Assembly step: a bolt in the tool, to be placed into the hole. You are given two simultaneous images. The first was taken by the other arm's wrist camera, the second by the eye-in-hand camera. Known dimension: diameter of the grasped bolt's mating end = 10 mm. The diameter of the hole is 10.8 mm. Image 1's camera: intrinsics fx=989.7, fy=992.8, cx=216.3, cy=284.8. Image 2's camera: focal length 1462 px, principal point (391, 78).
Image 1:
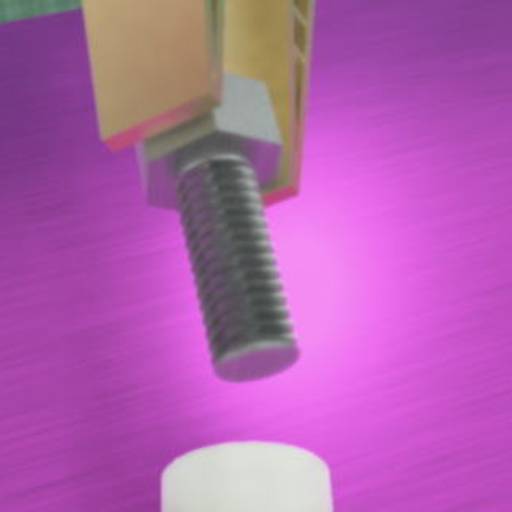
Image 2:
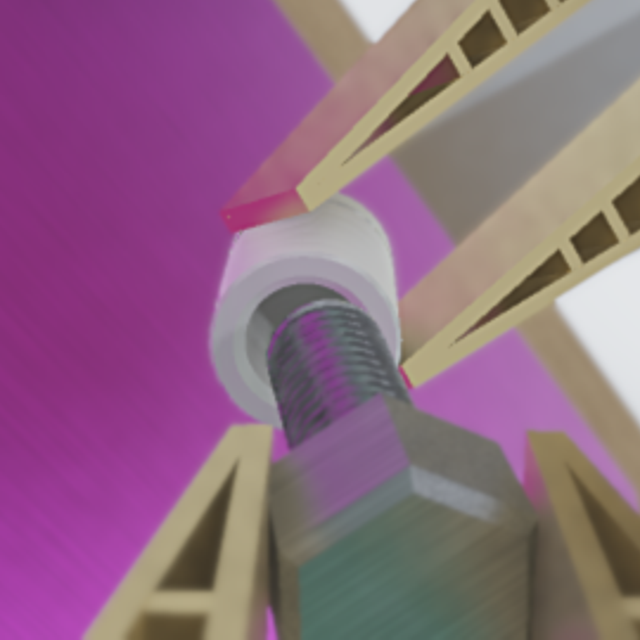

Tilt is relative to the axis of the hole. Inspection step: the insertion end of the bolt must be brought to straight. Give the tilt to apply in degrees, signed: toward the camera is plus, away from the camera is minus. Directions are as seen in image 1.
6.0°
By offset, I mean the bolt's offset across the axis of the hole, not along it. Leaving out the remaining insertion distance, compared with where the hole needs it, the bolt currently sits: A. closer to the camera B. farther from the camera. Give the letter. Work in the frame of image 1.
A
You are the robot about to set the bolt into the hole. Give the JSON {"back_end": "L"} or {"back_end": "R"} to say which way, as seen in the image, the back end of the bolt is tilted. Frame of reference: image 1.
{"back_end": "L"}
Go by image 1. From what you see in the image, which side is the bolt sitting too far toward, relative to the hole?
The right
